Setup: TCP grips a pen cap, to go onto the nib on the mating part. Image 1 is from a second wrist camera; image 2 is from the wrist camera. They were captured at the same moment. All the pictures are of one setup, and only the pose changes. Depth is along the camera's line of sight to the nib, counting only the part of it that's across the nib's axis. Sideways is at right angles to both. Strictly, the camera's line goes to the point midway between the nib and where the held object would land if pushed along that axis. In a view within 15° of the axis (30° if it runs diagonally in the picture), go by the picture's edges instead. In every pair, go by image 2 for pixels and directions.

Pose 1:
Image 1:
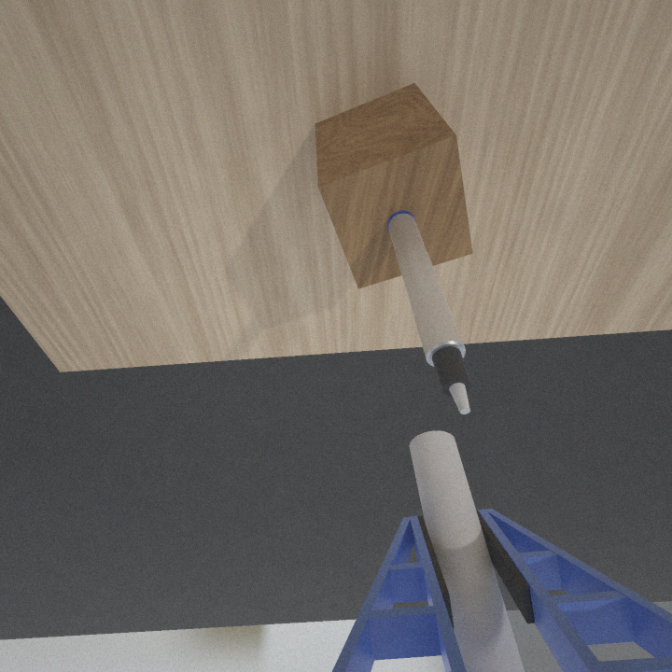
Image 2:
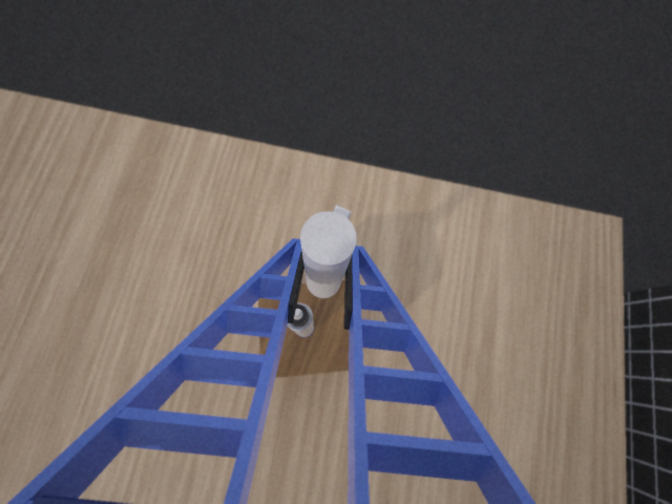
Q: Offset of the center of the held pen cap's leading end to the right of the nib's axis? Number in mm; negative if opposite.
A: 10
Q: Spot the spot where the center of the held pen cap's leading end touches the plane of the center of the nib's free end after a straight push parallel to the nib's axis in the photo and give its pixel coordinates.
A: [323, 281]

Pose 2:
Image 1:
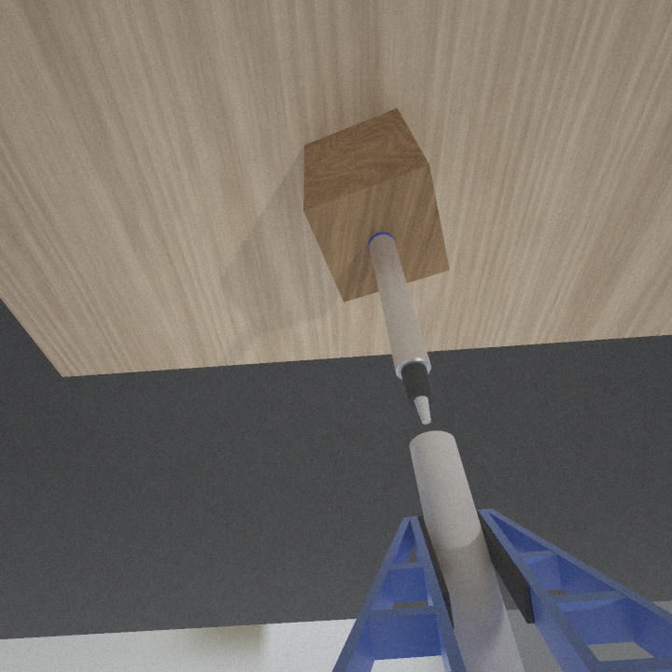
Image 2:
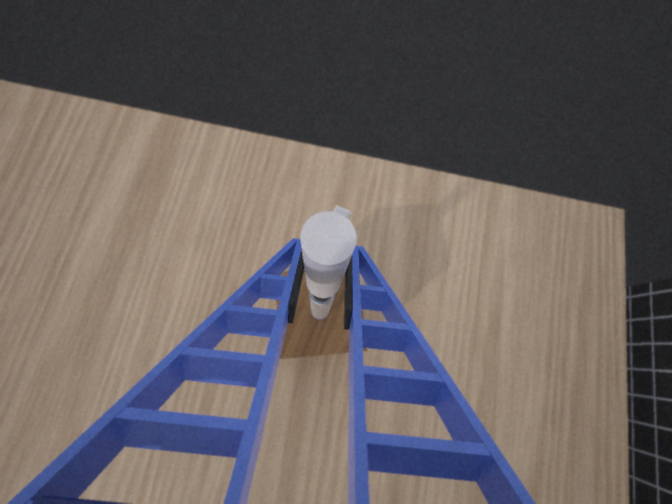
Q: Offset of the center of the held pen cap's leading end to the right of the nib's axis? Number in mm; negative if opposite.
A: 0
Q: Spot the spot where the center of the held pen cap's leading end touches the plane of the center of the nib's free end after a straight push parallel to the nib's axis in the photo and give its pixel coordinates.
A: [323, 284]

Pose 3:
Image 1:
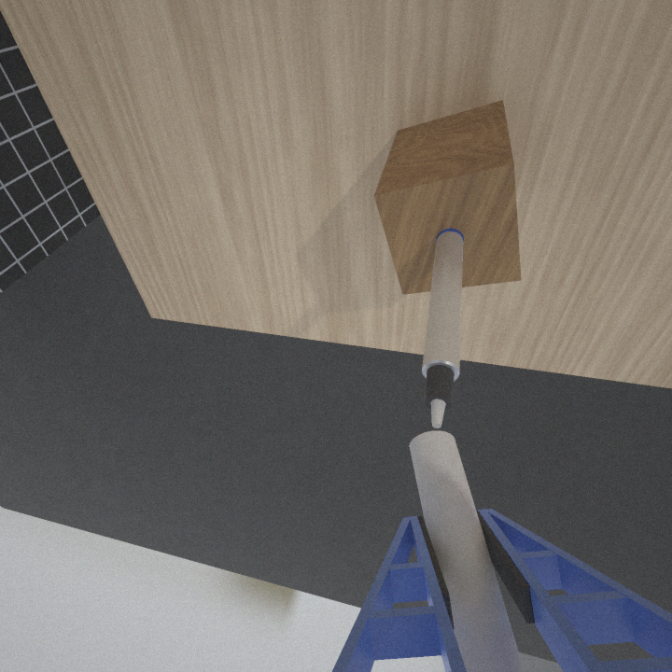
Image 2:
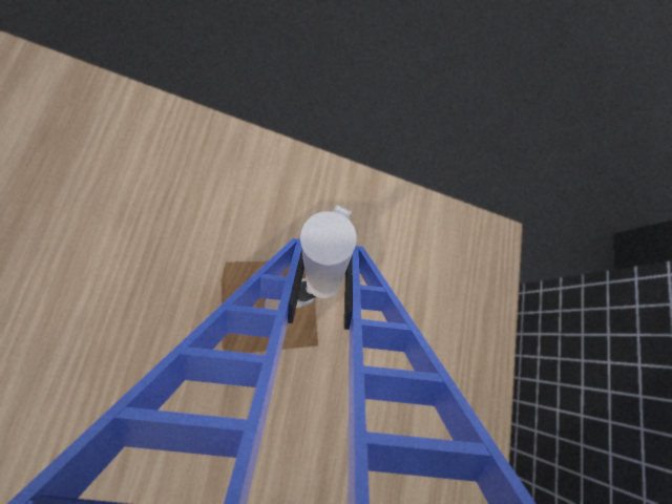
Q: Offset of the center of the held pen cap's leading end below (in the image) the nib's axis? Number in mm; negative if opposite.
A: -1
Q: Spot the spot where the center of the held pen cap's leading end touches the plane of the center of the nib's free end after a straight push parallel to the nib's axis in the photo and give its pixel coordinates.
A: [319, 282]

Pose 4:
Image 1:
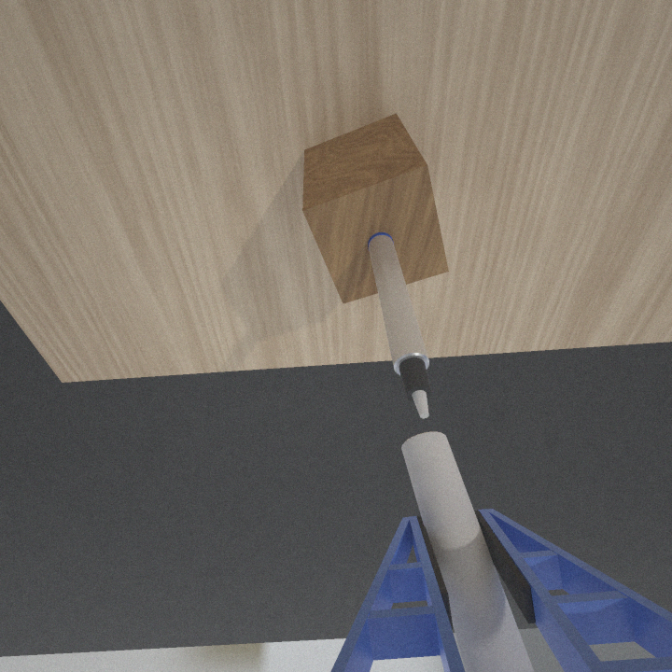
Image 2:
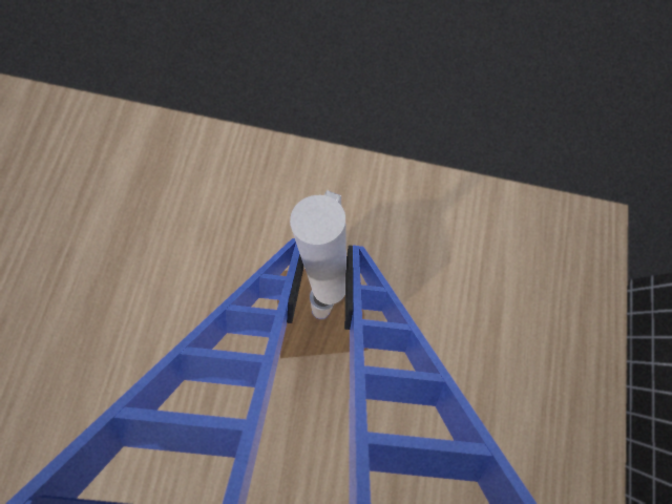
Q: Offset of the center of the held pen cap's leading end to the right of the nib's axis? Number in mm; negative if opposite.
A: 2
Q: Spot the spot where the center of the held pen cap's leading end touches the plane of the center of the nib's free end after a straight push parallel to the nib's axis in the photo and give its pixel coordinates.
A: [328, 290]
